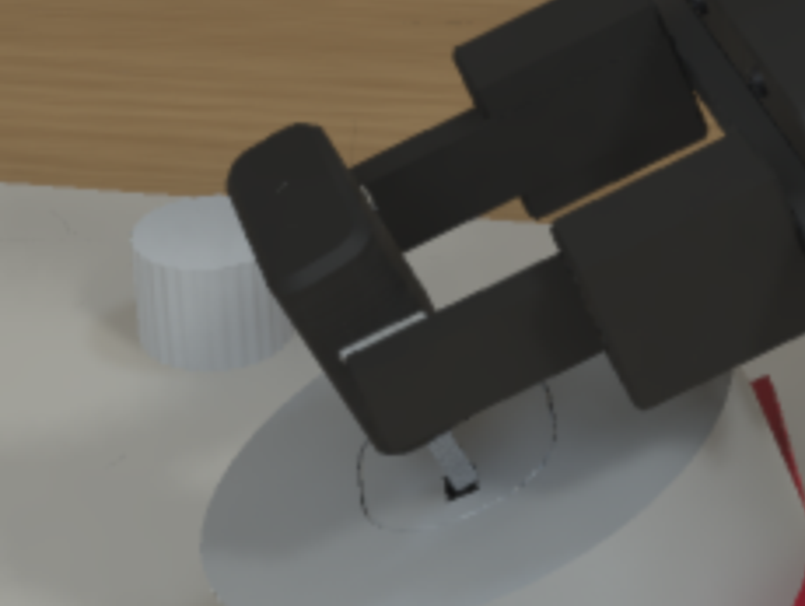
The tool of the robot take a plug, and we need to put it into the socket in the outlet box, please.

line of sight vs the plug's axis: 56°
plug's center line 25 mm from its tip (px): (376, 330)

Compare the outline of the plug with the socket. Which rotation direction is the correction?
Clockwise

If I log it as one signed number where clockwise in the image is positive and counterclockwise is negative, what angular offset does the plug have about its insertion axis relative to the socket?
-8°
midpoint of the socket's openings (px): (455, 448)
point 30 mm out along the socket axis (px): (383, 299)
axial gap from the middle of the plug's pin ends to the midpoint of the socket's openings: 2.2 mm
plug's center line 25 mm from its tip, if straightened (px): (387, 317)
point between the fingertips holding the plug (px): (329, 325)
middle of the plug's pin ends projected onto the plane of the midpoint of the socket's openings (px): (453, 452)
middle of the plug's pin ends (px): (448, 441)

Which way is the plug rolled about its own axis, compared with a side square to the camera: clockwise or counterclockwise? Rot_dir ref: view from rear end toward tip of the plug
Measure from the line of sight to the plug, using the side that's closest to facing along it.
clockwise

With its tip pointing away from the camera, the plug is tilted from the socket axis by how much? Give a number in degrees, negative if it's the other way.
4

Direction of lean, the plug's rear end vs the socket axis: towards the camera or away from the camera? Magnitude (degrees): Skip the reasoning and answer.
4° towards

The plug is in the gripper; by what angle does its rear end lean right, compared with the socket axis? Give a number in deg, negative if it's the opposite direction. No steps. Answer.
-6

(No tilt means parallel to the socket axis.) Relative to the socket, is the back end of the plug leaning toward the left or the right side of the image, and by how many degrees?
Toward the left side, 6 degrees
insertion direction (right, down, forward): [0.42, 0.76, 0.50]
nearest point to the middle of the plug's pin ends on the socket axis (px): (450, 437)
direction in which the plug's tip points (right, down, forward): [0.49, 0.67, 0.55]
